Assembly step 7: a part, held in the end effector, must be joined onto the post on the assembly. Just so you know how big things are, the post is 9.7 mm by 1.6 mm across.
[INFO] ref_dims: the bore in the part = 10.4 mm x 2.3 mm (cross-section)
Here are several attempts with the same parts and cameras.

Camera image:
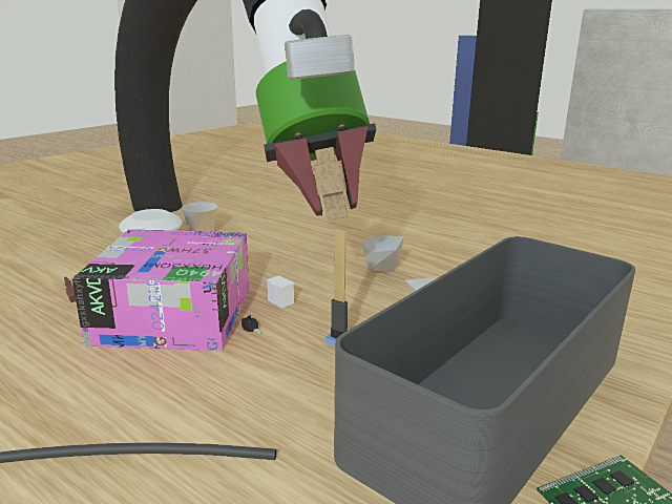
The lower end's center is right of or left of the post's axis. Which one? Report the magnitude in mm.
Left, 2.3 mm

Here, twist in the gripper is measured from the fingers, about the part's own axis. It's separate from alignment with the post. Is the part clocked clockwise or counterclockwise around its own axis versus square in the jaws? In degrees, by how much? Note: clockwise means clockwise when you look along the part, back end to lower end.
Clockwise, 9°

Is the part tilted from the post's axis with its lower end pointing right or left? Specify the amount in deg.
Right, 12°

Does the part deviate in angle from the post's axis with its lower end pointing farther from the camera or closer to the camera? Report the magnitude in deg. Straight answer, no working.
Closer, 12°

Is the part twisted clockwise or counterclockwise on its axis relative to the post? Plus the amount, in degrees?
Counterclockwise, 30°
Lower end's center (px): (337, 218)
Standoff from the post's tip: 8.9 mm

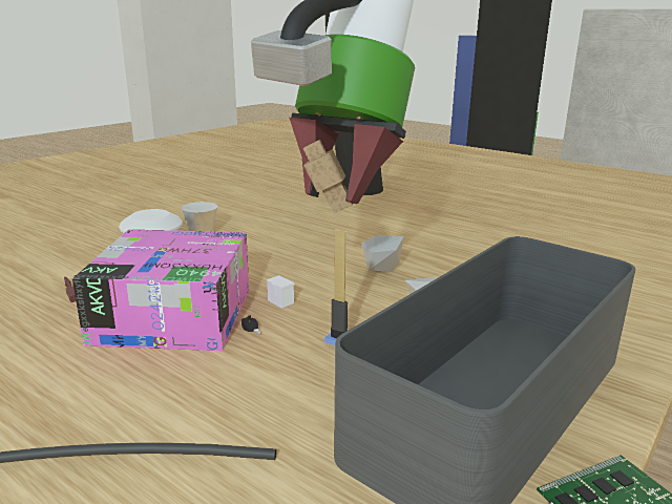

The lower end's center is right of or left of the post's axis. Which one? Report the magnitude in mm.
Right, 2.1 mm

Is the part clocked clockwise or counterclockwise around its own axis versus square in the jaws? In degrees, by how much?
Counterclockwise, 23°

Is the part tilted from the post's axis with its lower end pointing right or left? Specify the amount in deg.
Right, 27°

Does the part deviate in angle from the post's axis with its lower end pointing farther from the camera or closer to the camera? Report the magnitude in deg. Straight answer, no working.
Closer, 7°

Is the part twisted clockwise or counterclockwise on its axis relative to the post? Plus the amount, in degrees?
Counterclockwise, 21°
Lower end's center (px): (343, 208)
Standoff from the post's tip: 18.0 mm

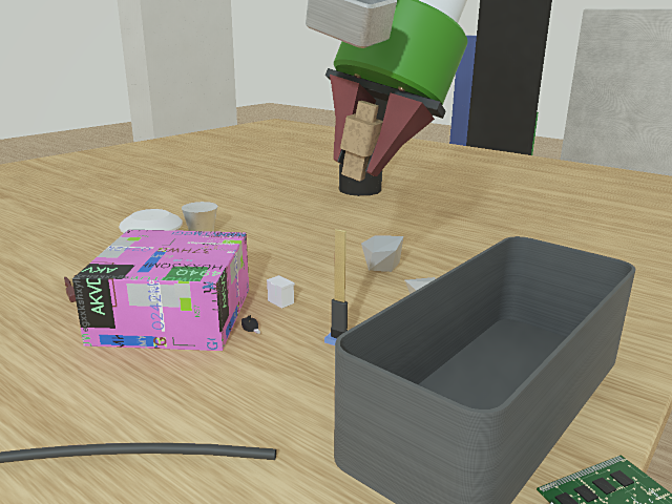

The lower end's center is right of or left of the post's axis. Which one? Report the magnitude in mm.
Right, 8.4 mm

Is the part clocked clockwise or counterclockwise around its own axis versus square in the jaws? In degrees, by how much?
0°

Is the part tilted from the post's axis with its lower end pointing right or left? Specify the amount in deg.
Left, 10°

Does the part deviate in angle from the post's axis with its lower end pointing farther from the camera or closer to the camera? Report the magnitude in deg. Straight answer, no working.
Farther, 5°

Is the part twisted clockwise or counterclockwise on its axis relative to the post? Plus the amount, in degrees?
0°
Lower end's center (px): (352, 176)
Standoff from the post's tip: 44.7 mm

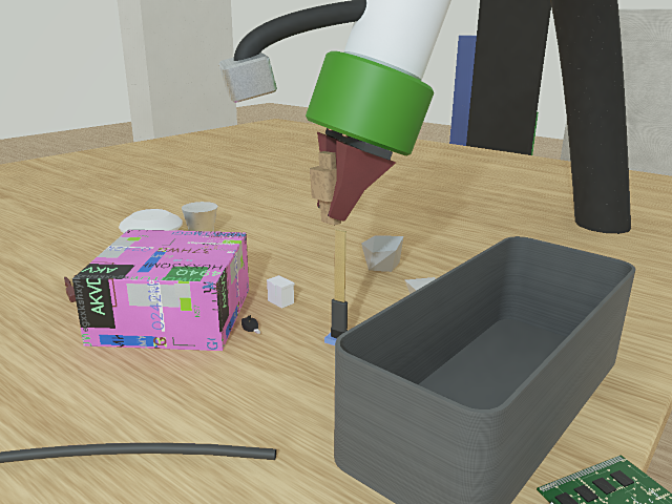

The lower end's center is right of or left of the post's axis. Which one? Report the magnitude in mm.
Left, 7.1 mm

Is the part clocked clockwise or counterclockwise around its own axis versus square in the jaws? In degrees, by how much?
Counterclockwise, 23°

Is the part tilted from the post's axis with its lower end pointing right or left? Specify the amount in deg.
Right, 4°

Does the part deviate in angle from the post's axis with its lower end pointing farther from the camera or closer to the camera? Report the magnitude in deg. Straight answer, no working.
Closer, 1°

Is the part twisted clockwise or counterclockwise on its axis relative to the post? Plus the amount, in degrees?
Clockwise, 20°
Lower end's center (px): (331, 222)
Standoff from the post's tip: 6.4 mm

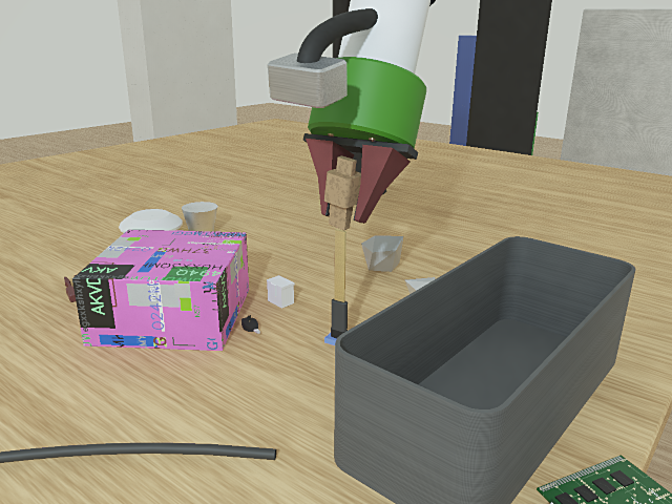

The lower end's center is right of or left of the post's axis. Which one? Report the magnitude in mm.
Left, 1.2 mm

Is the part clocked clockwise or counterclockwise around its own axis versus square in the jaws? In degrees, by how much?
Clockwise, 7°

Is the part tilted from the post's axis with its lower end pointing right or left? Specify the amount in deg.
Left, 6°

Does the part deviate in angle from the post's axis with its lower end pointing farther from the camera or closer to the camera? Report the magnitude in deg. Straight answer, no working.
Farther, 3°

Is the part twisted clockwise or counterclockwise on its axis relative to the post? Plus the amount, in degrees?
Clockwise, 7°
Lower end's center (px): (339, 226)
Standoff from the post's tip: 2.8 mm

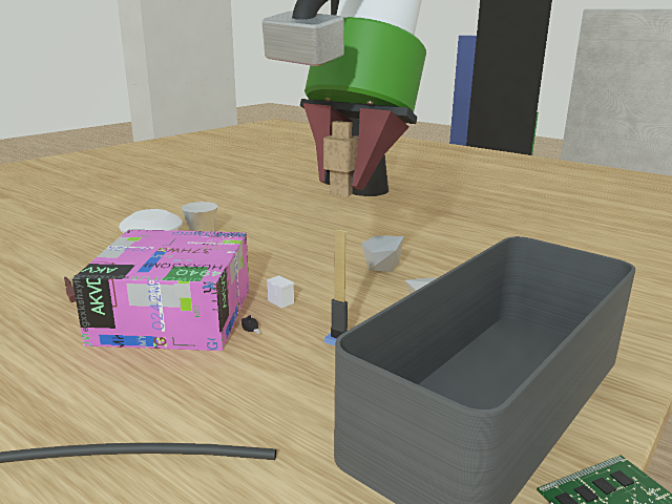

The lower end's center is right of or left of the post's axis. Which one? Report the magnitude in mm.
0.0 mm

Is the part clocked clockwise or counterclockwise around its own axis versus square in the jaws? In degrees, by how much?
0°

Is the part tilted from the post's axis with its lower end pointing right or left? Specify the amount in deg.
0°

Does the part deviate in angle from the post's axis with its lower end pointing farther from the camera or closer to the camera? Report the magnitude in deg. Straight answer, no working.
0°

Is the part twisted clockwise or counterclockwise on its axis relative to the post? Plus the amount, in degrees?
0°
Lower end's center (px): (341, 194)
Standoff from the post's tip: 28.4 mm
